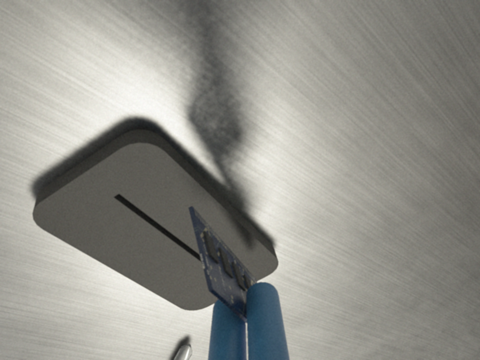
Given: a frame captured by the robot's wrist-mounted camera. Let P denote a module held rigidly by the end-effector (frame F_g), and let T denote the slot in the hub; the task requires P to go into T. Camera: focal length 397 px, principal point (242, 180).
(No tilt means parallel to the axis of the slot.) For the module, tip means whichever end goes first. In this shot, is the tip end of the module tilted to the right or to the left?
It's tilted to the left.
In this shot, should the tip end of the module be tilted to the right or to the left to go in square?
It should be tilted to the right.
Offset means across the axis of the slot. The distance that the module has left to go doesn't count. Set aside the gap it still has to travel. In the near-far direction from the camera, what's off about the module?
It's too near the camera.
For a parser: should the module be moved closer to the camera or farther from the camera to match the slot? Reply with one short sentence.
It should be moved farther from the camera.
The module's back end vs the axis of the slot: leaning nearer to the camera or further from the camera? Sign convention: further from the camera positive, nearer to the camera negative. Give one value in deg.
4
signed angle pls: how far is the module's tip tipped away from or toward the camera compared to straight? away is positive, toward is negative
-4°
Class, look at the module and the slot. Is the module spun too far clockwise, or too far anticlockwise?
clockwise
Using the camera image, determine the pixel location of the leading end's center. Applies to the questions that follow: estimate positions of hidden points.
(227, 248)
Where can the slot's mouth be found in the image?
(172, 237)
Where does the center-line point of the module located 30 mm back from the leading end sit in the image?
(245, 309)
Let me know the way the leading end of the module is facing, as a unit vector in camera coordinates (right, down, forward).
[-0.27, -0.70, 0.66]
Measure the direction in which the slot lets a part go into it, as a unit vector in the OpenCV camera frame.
[-0.20, -0.66, 0.72]
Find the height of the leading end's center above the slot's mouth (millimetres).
15.0 mm
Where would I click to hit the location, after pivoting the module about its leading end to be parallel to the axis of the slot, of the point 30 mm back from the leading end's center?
(239, 308)
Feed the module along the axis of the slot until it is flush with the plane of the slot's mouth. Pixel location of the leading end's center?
(221, 223)
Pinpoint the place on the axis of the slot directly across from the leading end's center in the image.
(174, 263)
